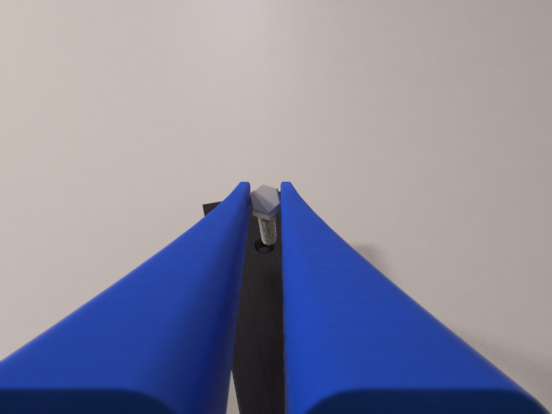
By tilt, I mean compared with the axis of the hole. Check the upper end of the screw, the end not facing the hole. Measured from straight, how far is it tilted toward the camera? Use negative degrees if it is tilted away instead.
21°

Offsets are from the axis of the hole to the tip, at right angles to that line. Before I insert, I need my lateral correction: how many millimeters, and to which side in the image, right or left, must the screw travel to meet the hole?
1.5 mm, left

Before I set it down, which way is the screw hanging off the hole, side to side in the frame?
Right

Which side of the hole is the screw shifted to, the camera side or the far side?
The camera side, 4.6 mm.

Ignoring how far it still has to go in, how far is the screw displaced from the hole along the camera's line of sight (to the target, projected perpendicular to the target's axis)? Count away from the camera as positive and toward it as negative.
-4.6 mm

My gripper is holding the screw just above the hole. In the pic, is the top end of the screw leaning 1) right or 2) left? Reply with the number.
2

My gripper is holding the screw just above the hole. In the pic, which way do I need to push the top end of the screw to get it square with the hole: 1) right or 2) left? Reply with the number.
1
